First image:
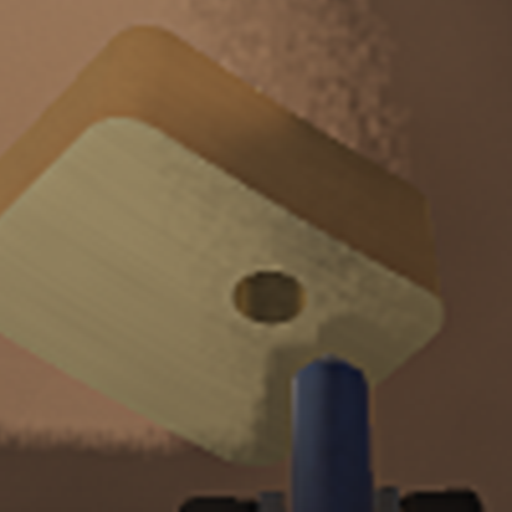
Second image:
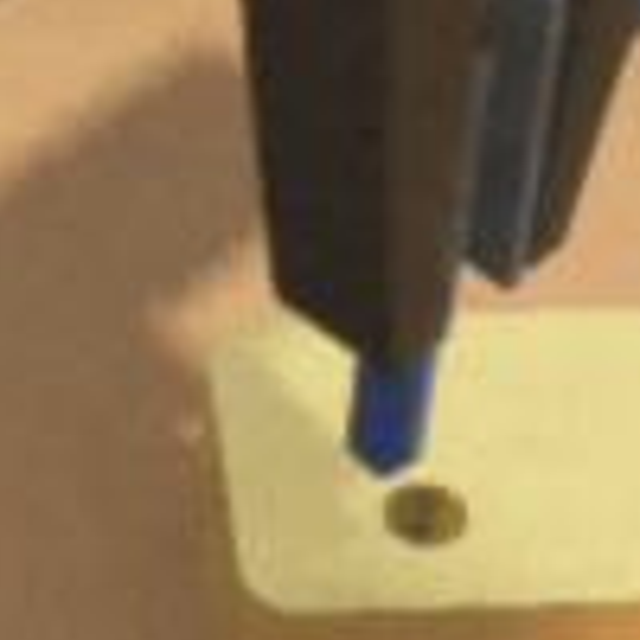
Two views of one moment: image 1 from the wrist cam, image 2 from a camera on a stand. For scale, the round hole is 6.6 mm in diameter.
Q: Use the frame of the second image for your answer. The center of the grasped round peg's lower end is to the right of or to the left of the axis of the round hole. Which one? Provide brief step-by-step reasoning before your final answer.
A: Tip at [380, 474], round hole at [424, 514]
Gap along the axis ≈ 7.8 mm
Pushed straight in, it lands at [370, 543]
Its miss has a component of 49.0 px to the left
Scale that way ≈ 13.3 px/mm
Offset = 49.0 / 13.3 = 3.7 mm
=> Left

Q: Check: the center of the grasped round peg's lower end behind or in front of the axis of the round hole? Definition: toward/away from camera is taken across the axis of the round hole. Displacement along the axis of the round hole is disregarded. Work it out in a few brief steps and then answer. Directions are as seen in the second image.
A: The second image: tip at [380, 474], round hole at [424, 514]
The first image: tip at [329, 358], round hole at [269, 298]
Let g be the gap along the axis, d the offset away from the second image's camera, and s the offset to the right in the second image
s ≈ -3.7 mm
In the second image it looks 2.4 mm out along the axis: 0.67 g + 0.75 d = 2.4
In the first image it looks 5.2 mm across the axis (right is positive): -0.76 d - 0.65 s = 5.2
Solving: g = 7.7 mm, d = -3.7 mm
=> In front
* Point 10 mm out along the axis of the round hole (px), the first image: [266, 368]
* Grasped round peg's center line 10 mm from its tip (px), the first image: [330, 435]
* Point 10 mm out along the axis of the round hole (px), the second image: [438, 426]
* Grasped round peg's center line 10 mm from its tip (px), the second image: [393, 383]
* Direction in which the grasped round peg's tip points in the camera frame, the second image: [-0.02, 0.70, 0.72]
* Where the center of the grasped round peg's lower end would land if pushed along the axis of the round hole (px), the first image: [328, 303]
